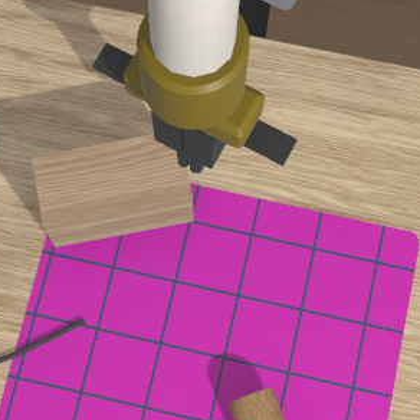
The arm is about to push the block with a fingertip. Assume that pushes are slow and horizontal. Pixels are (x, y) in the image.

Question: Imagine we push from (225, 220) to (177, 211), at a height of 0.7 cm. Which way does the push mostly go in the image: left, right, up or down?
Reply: left

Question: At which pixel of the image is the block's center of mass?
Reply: (115, 190)

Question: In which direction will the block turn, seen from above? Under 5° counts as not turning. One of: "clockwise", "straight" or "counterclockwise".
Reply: straight
